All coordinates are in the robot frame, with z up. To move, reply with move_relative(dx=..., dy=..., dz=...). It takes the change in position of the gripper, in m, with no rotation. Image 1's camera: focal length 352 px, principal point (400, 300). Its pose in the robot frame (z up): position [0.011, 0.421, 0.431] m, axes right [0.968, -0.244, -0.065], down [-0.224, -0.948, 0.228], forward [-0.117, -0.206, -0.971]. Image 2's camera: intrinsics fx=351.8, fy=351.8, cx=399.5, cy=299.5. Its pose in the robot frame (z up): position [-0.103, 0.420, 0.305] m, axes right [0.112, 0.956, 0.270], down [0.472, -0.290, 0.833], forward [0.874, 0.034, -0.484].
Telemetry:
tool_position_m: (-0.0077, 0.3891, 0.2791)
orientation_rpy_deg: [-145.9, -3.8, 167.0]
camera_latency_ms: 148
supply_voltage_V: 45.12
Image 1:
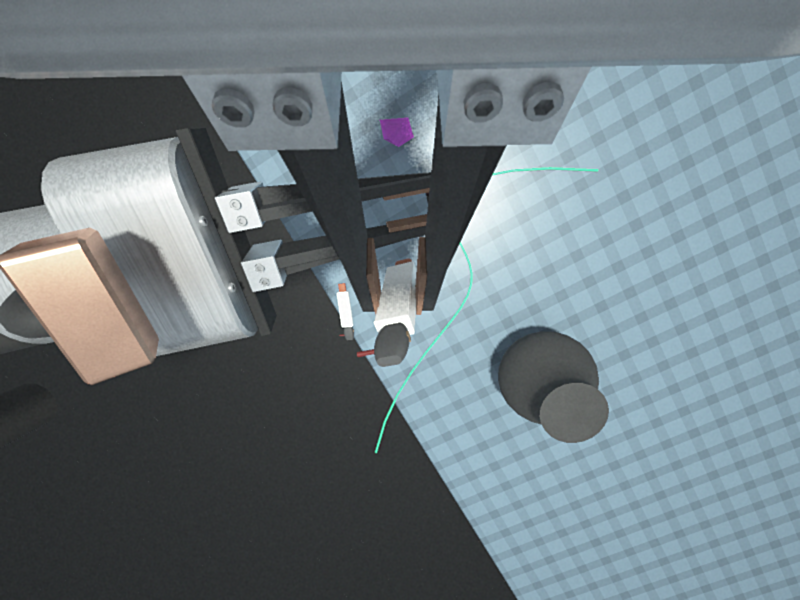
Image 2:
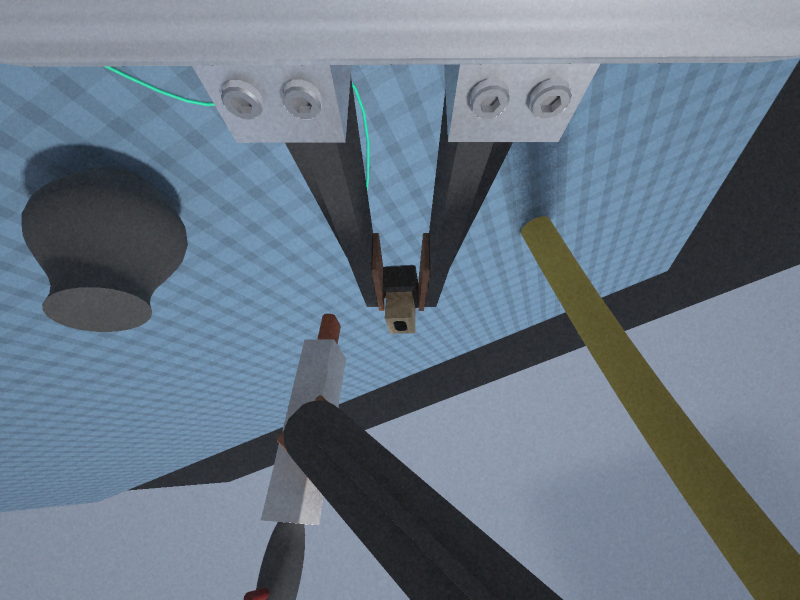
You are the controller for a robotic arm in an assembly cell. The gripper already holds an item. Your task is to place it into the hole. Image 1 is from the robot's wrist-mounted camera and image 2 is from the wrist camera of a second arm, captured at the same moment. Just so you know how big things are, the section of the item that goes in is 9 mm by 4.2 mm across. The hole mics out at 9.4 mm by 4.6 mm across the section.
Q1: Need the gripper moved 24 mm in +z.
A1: move_relative(dx=0.0000, dy=0.0000, dz=0.0240)

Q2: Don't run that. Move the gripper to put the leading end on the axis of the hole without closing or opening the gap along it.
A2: move_relative(dx=0.0282, dy=0.0179, dz=0.0055)

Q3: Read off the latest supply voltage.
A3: 45.12 V
